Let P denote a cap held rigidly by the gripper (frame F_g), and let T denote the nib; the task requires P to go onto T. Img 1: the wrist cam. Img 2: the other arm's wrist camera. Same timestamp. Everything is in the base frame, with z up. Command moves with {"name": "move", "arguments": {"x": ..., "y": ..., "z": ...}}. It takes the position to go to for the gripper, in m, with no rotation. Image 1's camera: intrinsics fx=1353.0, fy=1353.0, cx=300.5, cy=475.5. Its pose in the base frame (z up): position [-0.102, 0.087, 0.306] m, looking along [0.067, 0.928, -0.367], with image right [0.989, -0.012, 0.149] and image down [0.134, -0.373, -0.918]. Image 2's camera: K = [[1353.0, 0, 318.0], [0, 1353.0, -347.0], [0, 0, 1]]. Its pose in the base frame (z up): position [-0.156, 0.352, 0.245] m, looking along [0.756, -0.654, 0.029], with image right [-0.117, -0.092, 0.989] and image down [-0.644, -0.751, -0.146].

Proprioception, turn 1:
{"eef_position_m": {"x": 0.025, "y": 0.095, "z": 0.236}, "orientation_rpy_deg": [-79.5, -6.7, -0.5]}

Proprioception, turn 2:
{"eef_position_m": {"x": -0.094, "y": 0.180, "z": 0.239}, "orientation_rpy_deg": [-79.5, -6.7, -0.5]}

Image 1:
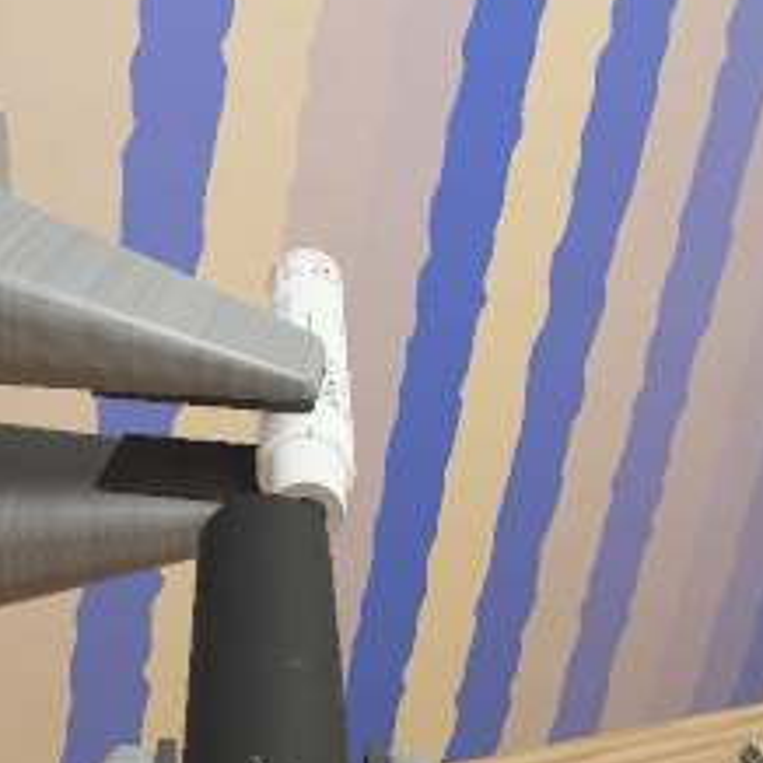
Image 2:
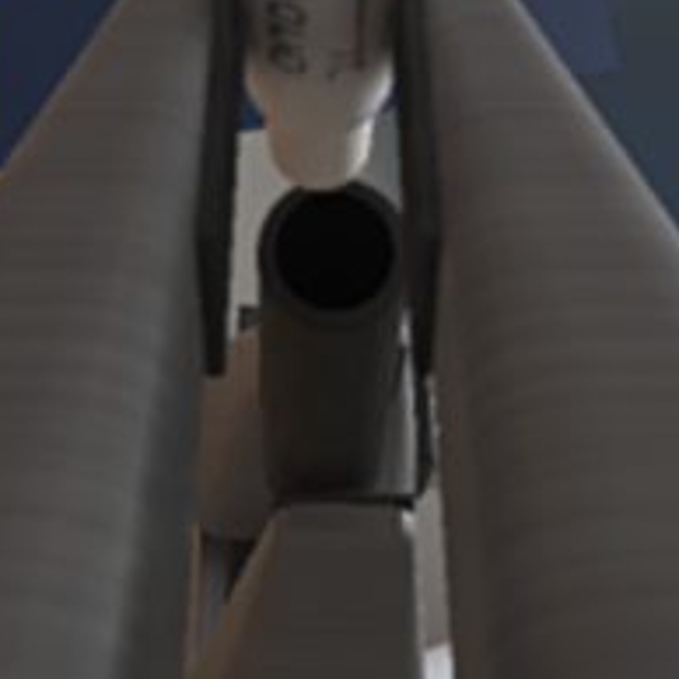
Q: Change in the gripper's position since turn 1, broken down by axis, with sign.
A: {"x": -0.119, "y": 0.085, "z": 0.003}
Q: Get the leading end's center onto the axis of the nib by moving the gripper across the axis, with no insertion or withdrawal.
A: {"name": "move", "arguments": {"x": -0.089, "y": 0.180, "z": 0.238}}
